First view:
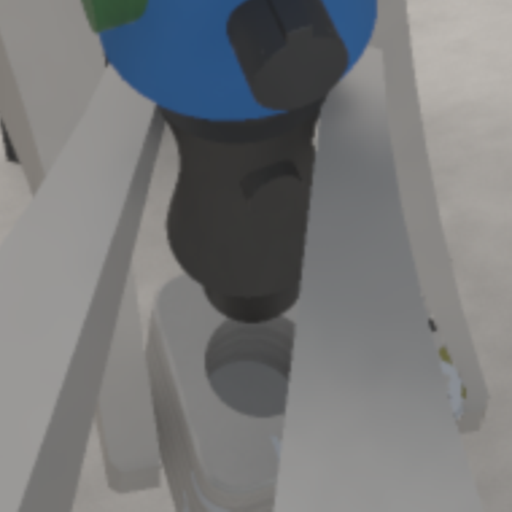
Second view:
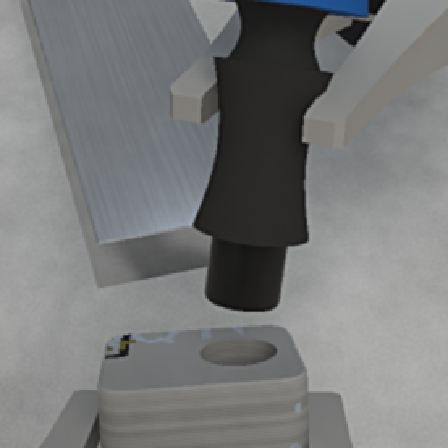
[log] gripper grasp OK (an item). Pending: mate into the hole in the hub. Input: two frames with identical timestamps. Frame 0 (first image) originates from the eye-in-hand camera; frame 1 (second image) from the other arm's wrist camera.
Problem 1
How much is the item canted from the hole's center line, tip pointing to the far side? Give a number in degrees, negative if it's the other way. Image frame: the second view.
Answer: +1
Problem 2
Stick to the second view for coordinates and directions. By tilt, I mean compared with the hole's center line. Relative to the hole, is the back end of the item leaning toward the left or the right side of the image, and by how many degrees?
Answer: Toward the right side, 9 degrees
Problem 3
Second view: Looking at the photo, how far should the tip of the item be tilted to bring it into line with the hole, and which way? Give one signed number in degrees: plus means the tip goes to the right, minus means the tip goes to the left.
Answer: 9°
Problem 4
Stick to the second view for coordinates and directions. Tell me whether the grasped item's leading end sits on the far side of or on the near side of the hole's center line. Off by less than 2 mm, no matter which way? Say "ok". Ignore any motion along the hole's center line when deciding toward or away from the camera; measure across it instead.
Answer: Near side
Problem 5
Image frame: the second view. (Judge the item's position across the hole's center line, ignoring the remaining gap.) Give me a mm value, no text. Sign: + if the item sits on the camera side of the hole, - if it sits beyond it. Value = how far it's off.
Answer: 5.3
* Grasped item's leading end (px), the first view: (254, 275)
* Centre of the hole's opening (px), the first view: (260, 361)
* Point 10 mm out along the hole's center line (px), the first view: (270, 318)
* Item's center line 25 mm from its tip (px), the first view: (247, 154)
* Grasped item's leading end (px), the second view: (241, 300)
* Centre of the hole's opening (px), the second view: (238, 351)
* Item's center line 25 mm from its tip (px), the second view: (260, 160)
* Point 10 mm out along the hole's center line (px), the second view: (236, 298)
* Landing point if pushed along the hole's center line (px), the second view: (243, 361)
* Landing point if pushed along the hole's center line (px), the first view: (243, 325)
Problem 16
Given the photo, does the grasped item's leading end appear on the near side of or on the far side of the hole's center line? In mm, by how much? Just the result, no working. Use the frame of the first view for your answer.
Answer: 4.3 mm to the far side
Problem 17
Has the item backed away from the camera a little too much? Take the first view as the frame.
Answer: Yes
